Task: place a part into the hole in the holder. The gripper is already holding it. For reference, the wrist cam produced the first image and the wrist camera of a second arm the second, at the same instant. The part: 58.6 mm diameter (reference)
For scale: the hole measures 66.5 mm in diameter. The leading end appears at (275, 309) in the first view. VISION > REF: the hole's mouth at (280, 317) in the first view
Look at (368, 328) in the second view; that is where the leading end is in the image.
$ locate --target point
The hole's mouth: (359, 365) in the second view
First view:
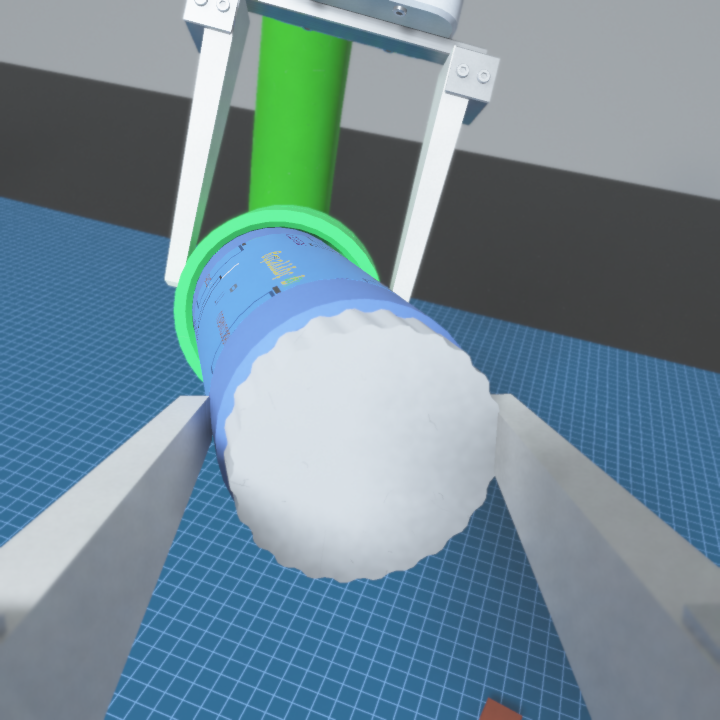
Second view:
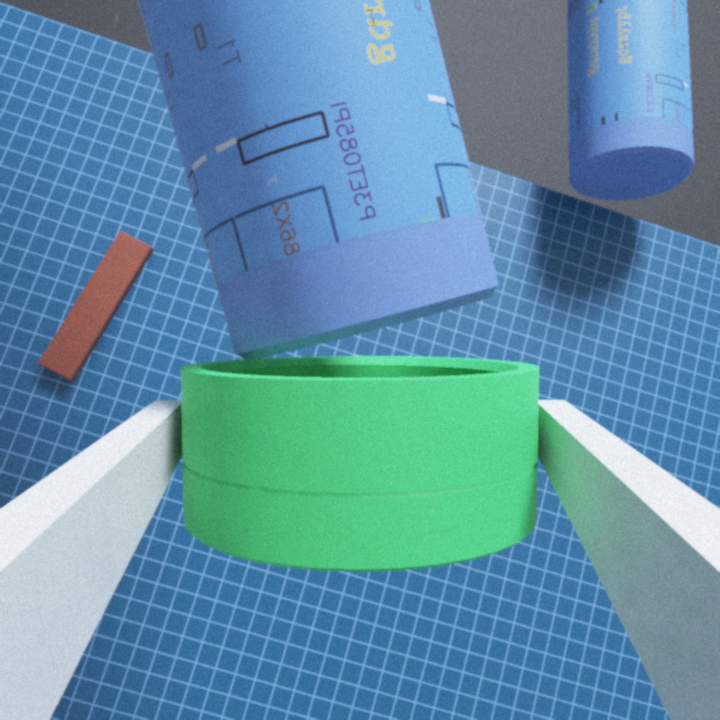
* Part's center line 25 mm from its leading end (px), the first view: (287, 327)
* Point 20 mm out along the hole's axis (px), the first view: (275, 329)
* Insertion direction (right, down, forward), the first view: [-0.02, -0.27, 0.96]
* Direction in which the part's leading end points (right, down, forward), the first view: [-0.27, -0.31, 0.91]
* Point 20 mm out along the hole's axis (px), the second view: (359, 276)
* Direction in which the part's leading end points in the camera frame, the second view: [0.25, 0.97, 0.06]
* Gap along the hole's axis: 8 mm
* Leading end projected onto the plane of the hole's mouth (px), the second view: (368, 366)
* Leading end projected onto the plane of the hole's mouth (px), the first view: (278, 304)
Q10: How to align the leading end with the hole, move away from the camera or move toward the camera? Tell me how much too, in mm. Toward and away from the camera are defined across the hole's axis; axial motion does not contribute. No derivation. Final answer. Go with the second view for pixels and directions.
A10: 5 mm away
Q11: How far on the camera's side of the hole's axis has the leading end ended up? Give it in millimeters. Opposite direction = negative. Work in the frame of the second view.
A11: 5
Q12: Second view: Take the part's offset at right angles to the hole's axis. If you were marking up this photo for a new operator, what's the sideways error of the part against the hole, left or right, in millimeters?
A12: Right, 2 mm
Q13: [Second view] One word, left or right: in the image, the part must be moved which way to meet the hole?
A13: left
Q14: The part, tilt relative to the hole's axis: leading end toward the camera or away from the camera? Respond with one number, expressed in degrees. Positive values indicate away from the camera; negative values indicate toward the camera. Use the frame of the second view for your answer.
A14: 0.6
